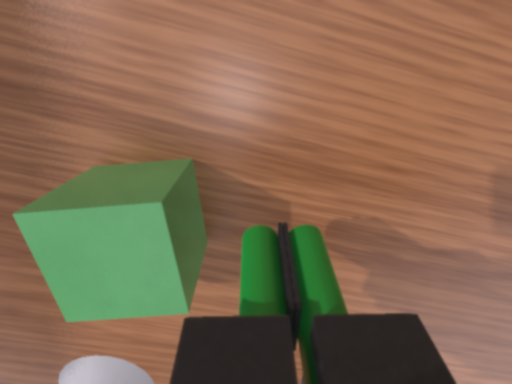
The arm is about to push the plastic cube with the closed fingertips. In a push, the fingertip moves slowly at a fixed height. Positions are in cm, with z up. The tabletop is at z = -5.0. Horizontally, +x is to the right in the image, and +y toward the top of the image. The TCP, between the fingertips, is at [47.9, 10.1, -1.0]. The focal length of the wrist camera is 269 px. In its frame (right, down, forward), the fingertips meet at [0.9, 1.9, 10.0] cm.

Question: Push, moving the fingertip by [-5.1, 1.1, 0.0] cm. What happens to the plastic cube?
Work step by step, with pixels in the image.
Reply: The push goes from [281, 243] to [136, 219].
In the image, it goes mostly left.
The center of mass is at [135, 231]. Projected to the push's height, it's at [118, 255].
The push's line passes above the center of mass.
Pushing left, above the center of mass, turns it counterclockwise.
Answer: It slides, and turns counterclockwise by about 25° (seen from above).

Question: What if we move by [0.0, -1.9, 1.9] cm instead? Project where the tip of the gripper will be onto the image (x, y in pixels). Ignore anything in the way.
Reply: [284, 325]

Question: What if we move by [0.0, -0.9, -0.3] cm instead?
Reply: [279, 257]

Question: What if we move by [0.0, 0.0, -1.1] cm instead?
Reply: [278, 227]

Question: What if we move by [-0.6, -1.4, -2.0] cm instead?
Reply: [262, 243]

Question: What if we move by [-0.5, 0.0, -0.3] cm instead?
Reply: [268, 238]

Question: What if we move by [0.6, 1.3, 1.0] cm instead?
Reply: [304, 227]

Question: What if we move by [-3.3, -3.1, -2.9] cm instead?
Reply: [210, 261]
